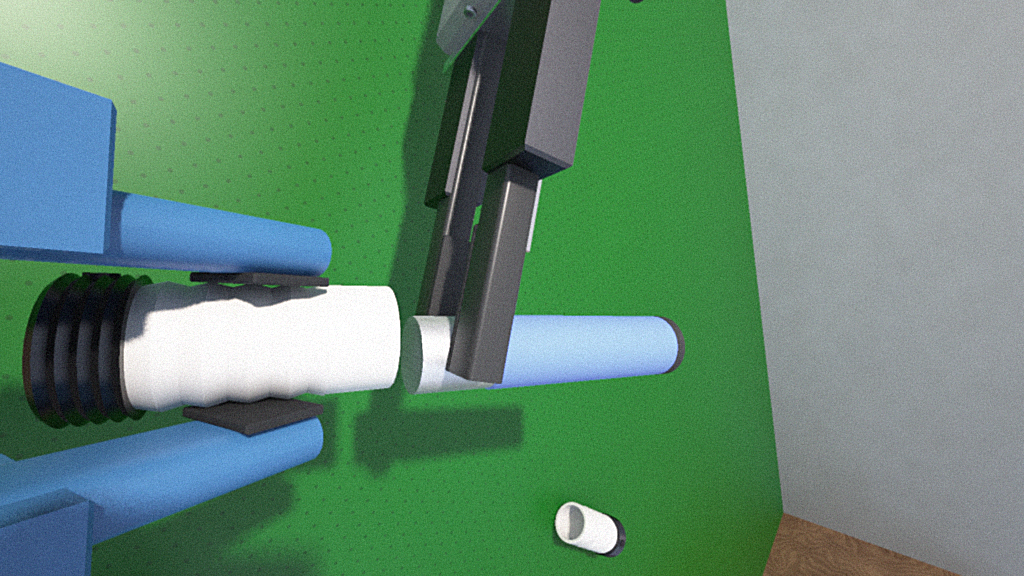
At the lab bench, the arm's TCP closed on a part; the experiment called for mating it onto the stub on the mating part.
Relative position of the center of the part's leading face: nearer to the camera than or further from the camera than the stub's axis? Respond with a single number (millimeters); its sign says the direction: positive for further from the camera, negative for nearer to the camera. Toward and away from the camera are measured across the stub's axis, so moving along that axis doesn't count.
-3.8
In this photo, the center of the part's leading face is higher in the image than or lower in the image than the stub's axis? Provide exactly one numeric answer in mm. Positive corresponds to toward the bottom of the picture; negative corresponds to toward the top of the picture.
-5.5
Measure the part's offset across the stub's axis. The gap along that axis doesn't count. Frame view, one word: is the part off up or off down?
up
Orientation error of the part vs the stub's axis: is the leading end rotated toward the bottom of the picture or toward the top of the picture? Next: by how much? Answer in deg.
up, 1°
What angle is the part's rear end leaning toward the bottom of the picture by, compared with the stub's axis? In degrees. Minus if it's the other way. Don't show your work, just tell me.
1
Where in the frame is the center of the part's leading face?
[387, 336]
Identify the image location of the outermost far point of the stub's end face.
[400, 354]
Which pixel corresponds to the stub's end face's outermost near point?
[423, 355]
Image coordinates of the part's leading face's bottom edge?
[387, 387]
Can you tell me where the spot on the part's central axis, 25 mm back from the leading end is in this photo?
[288, 340]
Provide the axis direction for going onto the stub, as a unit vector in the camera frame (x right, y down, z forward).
[0.86, 0.04, 0.50]
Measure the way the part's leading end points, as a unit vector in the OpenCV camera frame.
[0.87, 0.02, 0.50]
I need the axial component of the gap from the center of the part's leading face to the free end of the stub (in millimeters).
8.0 mm
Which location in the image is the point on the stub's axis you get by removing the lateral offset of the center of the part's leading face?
[383, 355]
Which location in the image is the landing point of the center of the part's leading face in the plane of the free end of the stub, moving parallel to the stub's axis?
[414, 336]
